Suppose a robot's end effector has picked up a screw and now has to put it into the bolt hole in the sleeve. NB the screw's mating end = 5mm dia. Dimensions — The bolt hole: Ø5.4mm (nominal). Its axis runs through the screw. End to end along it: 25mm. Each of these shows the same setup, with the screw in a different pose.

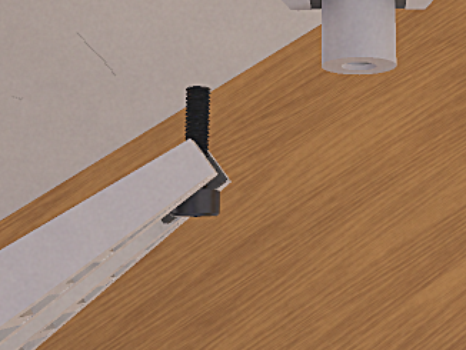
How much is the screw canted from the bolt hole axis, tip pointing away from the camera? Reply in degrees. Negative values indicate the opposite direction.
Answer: 0.0

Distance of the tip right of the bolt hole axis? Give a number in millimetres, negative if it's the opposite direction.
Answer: -32.0

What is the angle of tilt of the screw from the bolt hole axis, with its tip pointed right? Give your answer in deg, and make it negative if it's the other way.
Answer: 0.0

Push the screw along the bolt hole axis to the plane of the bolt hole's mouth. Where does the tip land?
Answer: (199, 66)

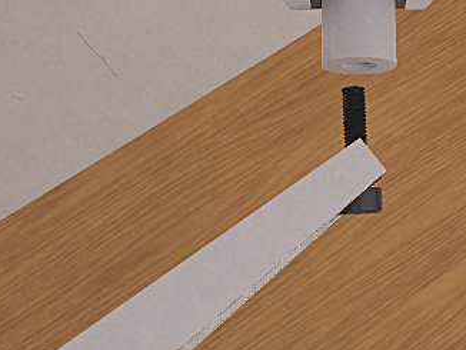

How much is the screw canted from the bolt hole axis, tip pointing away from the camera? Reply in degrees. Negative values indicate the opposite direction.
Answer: -0.5

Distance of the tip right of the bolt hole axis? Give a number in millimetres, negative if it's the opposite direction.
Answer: -1.2

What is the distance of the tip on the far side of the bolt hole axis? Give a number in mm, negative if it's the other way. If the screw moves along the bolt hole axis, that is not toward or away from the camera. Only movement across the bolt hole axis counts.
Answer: 1.2

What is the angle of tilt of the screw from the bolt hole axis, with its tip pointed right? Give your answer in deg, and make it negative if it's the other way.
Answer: -1.9

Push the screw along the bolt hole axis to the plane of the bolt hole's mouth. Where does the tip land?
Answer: (353, 67)

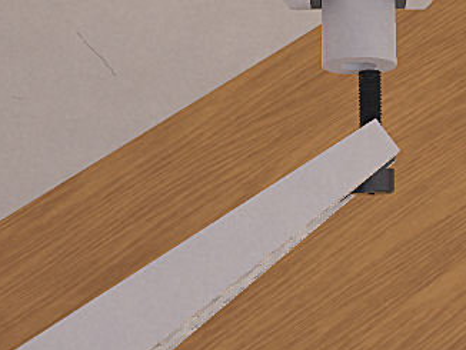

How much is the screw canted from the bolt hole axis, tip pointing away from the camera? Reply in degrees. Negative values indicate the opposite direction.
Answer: 0.0

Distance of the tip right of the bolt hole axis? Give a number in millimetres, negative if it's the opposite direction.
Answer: 2.2

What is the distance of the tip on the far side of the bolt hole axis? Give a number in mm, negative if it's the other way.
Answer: 4.6

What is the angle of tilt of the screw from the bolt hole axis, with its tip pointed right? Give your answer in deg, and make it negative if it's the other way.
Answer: 0.0

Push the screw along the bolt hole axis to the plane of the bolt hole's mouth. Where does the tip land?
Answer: (369, 71)

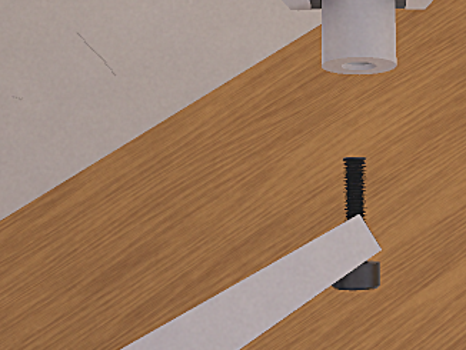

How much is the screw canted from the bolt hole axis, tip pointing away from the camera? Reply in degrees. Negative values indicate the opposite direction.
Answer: -2.7

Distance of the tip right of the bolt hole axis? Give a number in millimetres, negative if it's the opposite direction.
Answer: -1.1

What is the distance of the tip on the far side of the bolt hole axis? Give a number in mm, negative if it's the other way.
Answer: 0.7

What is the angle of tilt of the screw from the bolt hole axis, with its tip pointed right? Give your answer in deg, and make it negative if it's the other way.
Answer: -0.1

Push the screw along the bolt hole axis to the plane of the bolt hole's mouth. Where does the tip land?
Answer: (353, 67)

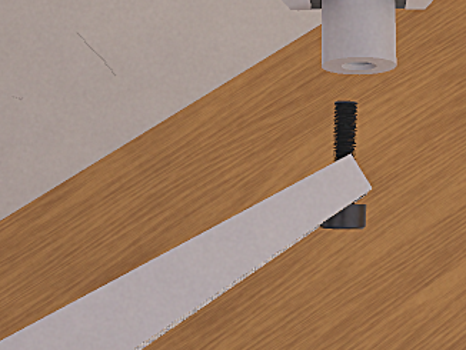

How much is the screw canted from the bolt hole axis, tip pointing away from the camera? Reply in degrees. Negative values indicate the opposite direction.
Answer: -3.5

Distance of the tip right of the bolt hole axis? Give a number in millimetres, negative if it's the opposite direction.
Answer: -2.7

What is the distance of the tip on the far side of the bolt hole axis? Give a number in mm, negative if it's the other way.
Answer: 1.7

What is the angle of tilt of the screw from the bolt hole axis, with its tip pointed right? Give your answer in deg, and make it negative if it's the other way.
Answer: 2.3

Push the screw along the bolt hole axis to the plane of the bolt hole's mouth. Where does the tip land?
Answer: (345, 68)

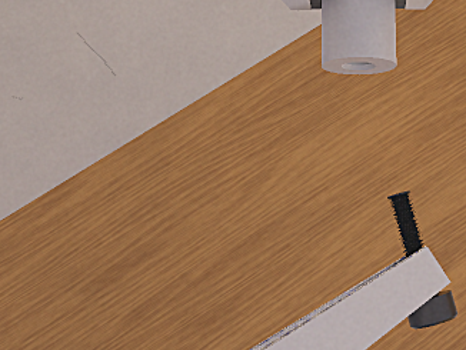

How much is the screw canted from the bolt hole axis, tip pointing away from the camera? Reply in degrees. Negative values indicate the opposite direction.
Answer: -0.6

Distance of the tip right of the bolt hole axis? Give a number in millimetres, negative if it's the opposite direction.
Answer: 7.5

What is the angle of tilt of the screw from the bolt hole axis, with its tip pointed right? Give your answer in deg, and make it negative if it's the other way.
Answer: -14.6

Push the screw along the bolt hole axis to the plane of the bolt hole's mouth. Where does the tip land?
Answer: (395, 65)

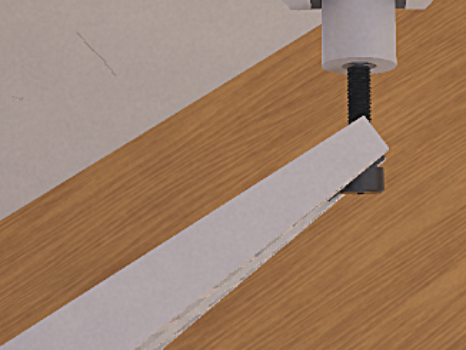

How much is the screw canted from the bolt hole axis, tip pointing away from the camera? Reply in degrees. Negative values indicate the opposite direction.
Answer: 0.0

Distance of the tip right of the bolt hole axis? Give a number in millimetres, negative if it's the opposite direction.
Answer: 0.0

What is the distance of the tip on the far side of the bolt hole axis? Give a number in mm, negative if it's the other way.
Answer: 0.0

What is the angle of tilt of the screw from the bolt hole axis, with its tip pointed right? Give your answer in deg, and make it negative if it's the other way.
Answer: 0.0

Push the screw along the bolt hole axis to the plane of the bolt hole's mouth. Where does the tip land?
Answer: (358, 66)

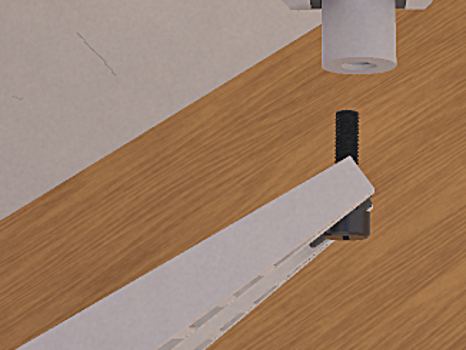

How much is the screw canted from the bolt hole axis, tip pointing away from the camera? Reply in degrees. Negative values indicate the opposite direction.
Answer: 7.2

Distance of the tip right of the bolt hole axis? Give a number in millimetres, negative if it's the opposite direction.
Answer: -2.4

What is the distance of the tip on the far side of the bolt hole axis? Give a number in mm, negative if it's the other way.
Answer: 2.8

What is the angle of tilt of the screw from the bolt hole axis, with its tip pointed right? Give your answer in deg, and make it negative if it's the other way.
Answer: 1.0

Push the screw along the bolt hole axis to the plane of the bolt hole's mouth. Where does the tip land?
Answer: (347, 69)
